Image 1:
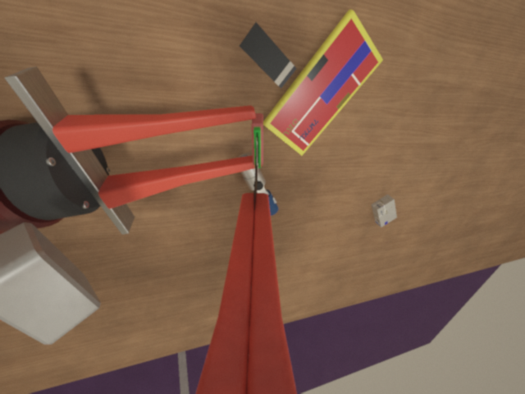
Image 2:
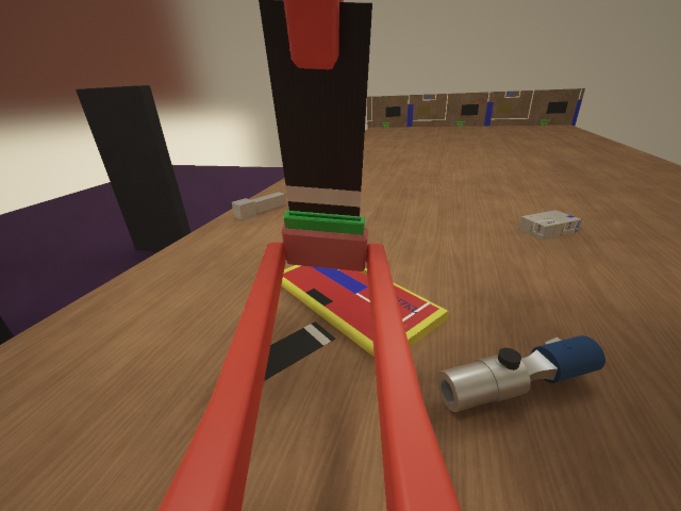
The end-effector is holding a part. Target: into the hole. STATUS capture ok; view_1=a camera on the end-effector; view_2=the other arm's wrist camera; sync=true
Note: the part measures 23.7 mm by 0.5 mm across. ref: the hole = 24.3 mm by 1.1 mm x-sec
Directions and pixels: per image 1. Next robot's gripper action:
It's lined up and straight, so push it straight in.
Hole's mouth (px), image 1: [257, 150]
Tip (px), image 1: [257, 151]
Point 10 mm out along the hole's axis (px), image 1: [257, 159]
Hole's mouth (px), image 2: [324, 216]
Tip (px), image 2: [324, 213]
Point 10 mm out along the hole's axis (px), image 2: [323, 192]
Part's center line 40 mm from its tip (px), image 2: [318, 85]
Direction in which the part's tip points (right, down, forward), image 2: [0.00, 0.67, 0.74]
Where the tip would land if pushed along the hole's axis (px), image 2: [324, 216]
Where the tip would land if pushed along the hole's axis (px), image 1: [257, 150]
